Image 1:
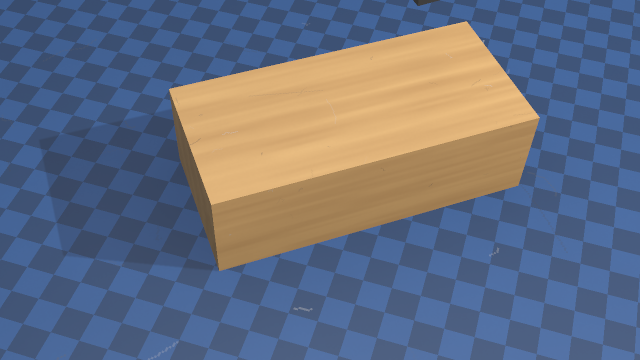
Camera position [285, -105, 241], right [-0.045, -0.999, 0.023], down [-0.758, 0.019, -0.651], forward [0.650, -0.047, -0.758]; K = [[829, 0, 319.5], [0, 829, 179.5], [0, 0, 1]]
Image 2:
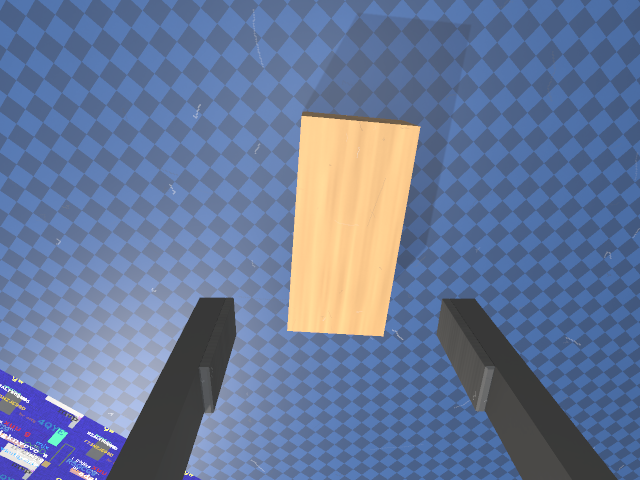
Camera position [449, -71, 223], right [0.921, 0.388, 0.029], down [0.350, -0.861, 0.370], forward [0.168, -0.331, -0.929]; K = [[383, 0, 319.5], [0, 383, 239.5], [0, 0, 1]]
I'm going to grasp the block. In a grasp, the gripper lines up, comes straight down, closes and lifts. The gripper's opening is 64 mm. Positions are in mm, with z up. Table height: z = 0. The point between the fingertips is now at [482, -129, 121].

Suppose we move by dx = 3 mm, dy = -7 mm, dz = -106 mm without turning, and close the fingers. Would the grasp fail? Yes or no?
Yes

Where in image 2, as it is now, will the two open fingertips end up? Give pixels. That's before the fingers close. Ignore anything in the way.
[269, 225] and [379, 226]

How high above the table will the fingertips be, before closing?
15 mm
